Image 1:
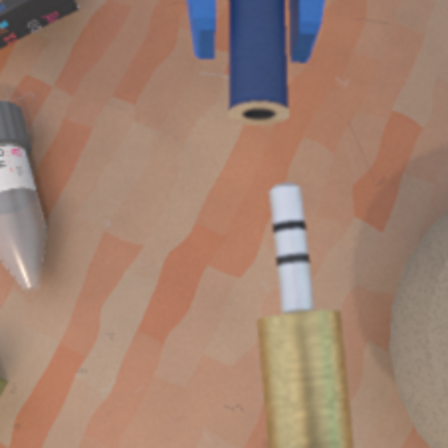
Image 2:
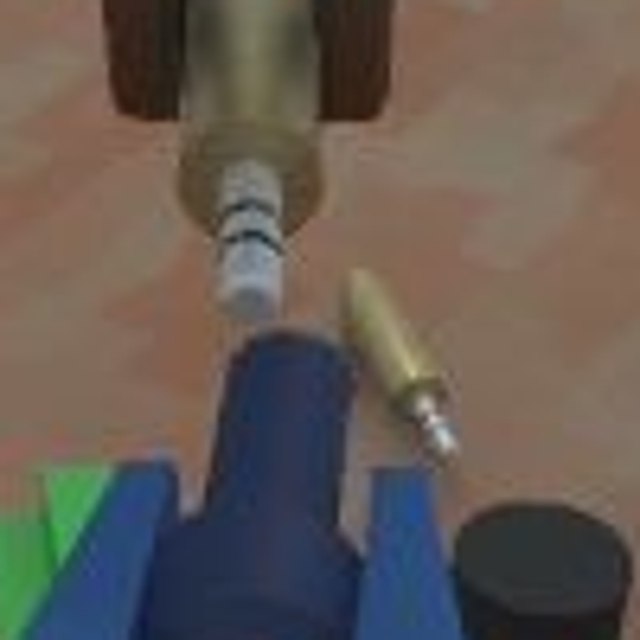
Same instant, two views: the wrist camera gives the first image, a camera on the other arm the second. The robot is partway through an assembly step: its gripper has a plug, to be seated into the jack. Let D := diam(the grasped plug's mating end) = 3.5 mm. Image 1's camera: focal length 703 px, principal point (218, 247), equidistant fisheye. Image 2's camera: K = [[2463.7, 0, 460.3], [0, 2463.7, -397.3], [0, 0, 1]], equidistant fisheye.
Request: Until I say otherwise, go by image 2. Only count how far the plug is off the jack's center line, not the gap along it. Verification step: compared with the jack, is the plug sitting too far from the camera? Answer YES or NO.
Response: YES

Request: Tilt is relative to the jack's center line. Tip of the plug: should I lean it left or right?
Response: Left.

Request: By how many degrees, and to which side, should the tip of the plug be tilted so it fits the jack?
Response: 5° to the left

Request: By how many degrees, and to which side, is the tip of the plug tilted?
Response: 5° to the right

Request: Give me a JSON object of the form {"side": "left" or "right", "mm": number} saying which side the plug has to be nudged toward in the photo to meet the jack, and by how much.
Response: {"side": "right", "mm": 2.6}

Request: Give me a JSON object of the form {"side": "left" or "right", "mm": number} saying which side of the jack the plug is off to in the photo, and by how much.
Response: {"side": "left", "mm": 2.6}

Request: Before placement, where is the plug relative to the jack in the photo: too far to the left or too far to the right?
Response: It's too far to the left.
